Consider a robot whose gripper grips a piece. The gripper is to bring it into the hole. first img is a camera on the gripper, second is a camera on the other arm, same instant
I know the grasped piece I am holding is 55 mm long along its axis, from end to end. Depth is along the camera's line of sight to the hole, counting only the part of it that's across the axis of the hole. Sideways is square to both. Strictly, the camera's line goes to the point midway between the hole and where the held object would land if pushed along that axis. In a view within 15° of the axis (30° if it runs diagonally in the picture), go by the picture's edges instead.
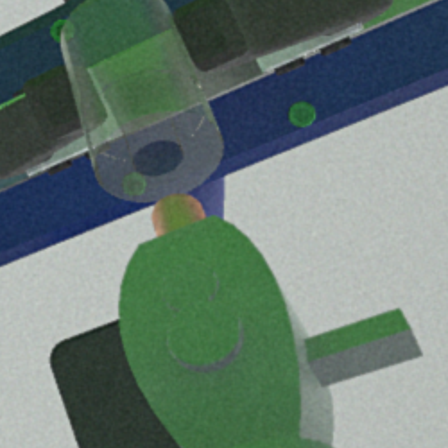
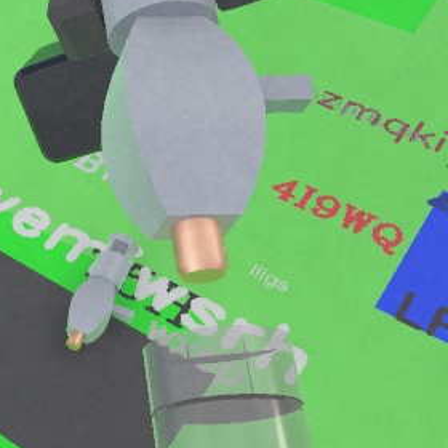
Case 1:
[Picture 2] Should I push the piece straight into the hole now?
Yes. It's lined up and straight, so slide it straight in.

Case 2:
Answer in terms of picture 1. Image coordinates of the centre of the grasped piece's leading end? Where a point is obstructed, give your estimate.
(174, 207)

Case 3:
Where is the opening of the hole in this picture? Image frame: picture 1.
(158, 158)

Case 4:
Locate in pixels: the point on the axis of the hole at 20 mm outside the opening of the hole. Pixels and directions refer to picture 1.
(204, 296)

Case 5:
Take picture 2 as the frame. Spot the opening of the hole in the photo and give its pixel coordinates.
(215, 345)

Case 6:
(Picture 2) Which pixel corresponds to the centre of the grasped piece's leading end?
(203, 276)

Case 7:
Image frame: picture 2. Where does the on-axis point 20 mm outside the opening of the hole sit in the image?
(186, 175)

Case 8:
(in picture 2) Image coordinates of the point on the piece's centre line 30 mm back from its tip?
(164, 47)

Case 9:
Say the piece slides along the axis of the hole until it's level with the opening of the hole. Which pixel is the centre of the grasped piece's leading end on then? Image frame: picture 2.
(215, 345)

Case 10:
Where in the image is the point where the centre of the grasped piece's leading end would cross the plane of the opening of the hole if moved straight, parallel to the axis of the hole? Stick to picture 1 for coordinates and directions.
(158, 158)
